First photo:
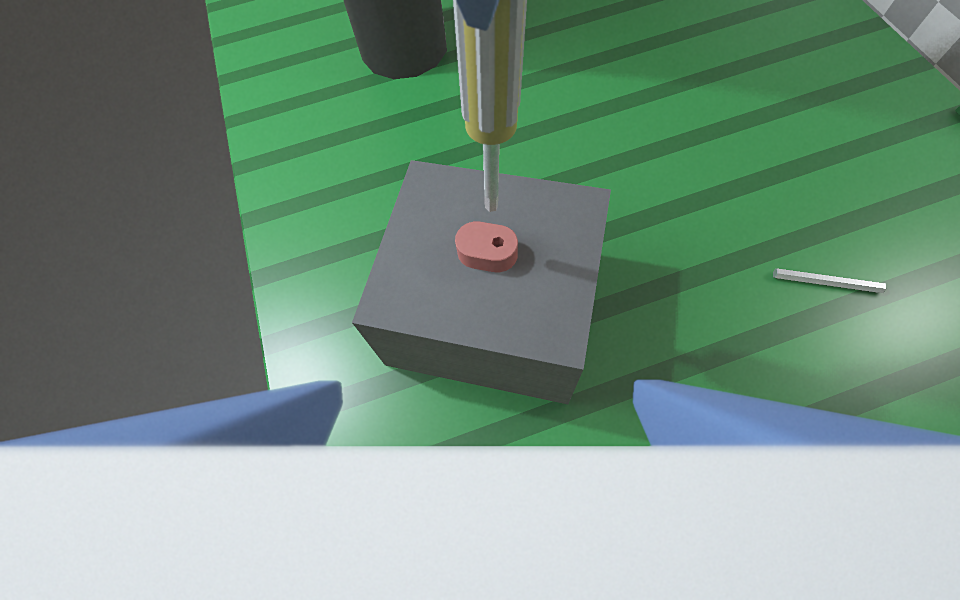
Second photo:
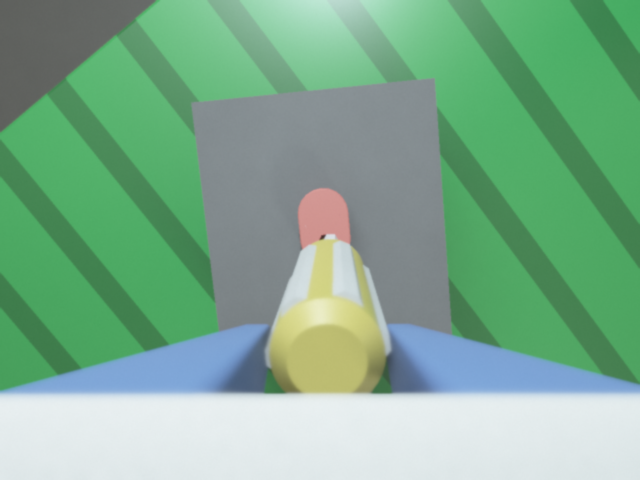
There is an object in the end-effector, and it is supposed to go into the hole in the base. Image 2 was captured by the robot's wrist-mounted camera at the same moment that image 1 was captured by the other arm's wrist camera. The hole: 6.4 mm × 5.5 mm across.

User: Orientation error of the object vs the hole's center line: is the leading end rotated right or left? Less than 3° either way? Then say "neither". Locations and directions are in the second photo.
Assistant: neither

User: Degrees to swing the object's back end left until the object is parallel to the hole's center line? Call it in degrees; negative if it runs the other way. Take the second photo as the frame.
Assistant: 0

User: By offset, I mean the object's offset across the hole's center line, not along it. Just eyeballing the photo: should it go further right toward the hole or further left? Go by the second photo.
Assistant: It should go further left.

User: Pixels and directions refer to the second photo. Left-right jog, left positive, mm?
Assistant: 2.1 mm

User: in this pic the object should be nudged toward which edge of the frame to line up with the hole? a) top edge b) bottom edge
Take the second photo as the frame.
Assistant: b

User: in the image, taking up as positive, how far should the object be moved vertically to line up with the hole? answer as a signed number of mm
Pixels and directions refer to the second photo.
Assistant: -2.9 mm

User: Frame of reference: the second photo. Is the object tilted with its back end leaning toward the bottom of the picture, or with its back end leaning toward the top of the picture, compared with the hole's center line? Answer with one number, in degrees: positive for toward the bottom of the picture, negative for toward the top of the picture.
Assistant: 2

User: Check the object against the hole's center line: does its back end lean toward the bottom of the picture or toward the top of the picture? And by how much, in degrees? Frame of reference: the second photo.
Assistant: down, 2°
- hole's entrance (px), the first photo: [497, 242]
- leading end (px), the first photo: [491, 207]
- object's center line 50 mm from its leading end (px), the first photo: [491, 125]
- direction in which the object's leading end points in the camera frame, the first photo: [0.02, 0.41, 0.91]
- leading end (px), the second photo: [330, 241]
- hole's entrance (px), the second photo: [325, 241]
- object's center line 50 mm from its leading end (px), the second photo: [329, 272]
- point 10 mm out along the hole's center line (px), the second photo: [325, 244]
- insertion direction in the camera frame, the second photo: [0.02, -0.12, 0.99]
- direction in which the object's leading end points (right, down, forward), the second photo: [0.03, -0.16, 0.99]
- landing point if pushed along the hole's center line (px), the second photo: [331, 234]
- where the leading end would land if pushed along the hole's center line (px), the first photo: [493, 237]

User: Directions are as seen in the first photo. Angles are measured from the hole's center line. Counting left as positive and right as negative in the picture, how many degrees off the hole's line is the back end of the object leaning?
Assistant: -2°
